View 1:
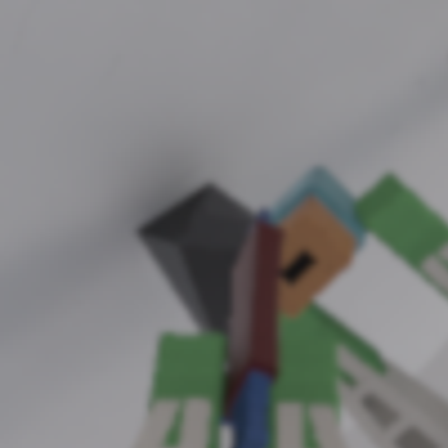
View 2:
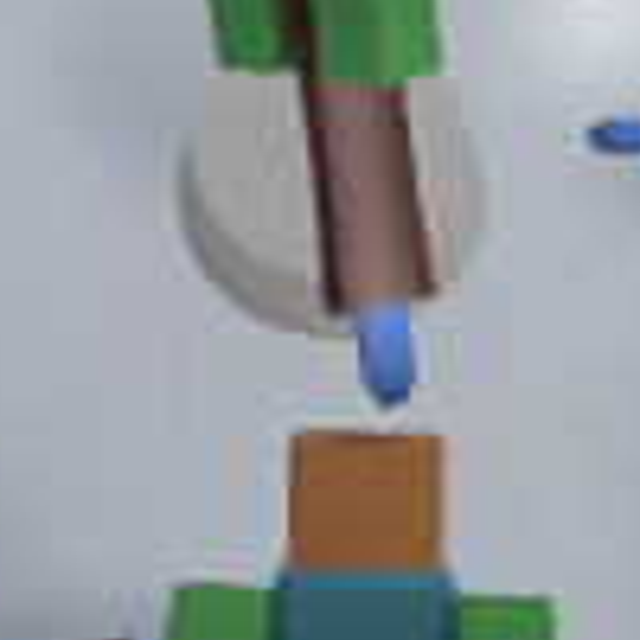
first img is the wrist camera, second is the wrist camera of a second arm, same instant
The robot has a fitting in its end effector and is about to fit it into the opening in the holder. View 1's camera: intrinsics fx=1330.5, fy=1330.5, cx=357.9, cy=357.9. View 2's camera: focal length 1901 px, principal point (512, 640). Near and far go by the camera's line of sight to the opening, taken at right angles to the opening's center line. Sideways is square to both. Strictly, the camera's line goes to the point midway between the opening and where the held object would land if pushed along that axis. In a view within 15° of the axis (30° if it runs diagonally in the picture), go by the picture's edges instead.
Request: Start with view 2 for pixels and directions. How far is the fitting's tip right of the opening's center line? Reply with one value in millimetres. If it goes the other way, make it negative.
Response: 2

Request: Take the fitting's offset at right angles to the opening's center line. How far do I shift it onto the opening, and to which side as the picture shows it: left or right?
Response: 2 mm to the left

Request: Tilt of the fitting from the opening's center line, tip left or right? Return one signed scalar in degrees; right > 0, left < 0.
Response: 8.5

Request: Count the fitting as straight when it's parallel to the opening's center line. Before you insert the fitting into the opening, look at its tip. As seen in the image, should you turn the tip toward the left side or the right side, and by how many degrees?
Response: The left side, 8.5 degrees

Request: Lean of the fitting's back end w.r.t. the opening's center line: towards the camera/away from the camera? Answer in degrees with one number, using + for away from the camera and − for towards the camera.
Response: -15.4

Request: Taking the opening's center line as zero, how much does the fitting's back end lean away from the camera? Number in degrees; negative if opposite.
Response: -15.4

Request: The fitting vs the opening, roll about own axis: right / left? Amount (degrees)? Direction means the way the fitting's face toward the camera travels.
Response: Unclear from this view: somewhere between 2.0° left and 31.0° right. A closer look or another angle would help.

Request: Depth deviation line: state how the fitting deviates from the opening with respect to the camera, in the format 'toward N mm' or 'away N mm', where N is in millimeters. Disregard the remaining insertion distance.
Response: away 11 mm

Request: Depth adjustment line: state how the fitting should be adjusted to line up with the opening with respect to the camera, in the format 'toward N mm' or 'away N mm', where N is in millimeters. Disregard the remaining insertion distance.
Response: toward 11 mm

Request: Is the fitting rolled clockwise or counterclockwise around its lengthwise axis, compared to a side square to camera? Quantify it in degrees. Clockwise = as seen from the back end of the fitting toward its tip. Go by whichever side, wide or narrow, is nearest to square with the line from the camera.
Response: Hard to tell from this view: probably between 8.0° clockwise and 51.0° counterclockwise. A closer look or another angle would help.

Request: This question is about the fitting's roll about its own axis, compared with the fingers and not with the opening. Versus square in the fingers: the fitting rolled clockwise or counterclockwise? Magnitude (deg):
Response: Can't tell exactly from this view: somewhere between 48.0° clockwise and 14.0° clockwise. A closer look or another angle would help.
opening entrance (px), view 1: (298, 267)
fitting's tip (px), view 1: (260, 213)
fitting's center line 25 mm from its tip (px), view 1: (255, 305)
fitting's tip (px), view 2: (393, 405)
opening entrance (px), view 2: (368, 436)
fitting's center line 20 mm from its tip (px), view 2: (367, 212)
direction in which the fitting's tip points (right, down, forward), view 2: [0.09, 0.88, 0.47]
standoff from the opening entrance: 2 mm
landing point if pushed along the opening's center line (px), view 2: (392, 425)
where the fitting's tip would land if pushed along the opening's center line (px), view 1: (262, 210)

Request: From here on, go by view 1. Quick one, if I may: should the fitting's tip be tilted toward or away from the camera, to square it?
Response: Away

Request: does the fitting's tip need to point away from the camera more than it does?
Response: yes

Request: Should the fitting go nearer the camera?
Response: No
